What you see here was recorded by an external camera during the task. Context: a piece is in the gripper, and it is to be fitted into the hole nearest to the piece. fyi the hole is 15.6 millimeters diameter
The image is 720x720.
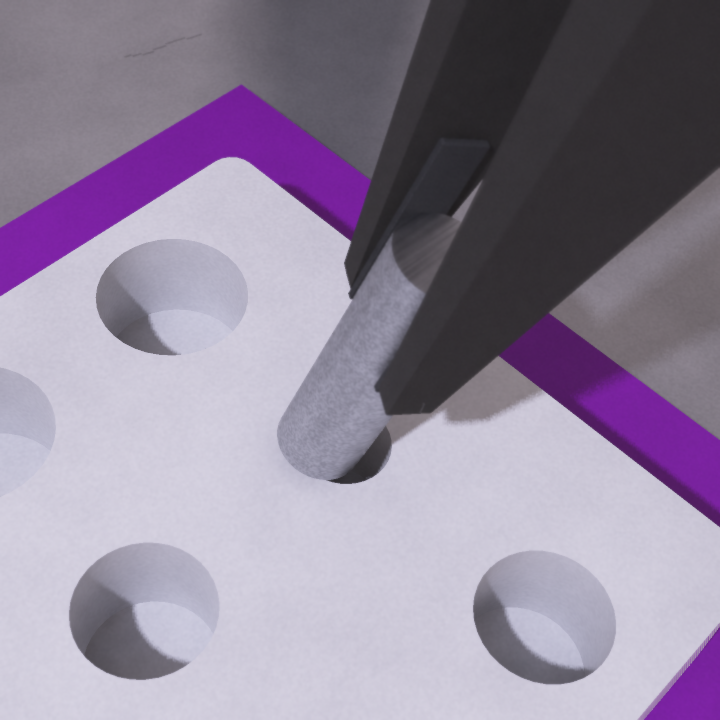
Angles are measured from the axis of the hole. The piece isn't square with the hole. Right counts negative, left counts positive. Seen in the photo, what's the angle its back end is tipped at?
-15°
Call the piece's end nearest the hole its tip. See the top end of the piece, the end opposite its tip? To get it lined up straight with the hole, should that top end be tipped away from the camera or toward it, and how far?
Away from the camera, 2 degrees.
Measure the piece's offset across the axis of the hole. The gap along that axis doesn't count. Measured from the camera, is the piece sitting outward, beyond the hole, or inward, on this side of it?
Inward
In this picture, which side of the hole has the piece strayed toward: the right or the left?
It has strayed toward the left.
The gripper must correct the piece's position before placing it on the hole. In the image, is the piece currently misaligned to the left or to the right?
To the left
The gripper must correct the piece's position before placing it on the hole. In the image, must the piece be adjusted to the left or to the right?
To the right
